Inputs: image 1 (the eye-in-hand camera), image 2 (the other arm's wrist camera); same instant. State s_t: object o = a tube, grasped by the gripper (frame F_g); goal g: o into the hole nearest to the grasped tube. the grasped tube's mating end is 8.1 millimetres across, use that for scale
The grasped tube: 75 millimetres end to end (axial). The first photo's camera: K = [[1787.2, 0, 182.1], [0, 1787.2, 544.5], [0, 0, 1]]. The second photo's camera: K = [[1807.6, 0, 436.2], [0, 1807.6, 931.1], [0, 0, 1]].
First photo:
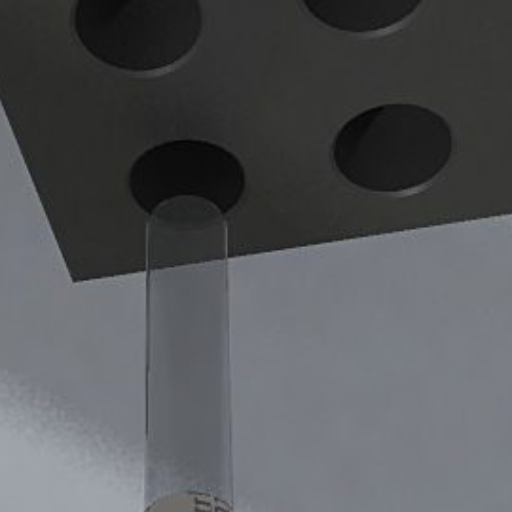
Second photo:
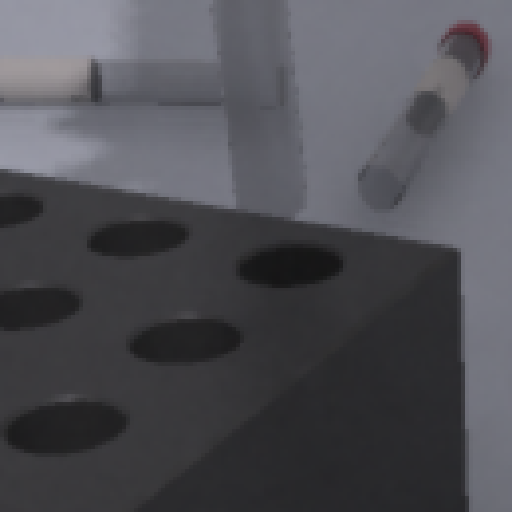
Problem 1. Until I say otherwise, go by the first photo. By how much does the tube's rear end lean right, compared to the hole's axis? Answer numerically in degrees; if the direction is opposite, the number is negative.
0
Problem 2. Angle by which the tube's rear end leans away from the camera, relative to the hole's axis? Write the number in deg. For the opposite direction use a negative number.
-2
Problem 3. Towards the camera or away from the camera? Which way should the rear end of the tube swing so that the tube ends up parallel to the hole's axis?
away
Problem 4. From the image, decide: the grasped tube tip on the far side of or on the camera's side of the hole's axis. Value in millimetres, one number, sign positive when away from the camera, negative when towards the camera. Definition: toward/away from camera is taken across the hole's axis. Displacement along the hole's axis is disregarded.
-2
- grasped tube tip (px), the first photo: [186, 221]
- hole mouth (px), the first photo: [187, 186]
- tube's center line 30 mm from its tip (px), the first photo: [188, 456]
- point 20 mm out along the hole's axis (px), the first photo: [188, 333]
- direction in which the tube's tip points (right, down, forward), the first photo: [0.00, -0.81, 0.58]
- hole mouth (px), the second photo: [290, 263]
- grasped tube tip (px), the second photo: [273, 207]
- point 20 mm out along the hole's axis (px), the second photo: [273, 79]
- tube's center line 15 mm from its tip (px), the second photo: [256, 65]
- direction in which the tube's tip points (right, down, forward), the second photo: [0.05, 0.72, 0.69]
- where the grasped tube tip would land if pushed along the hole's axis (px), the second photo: [279, 269]
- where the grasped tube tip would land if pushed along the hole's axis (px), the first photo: [186, 172]
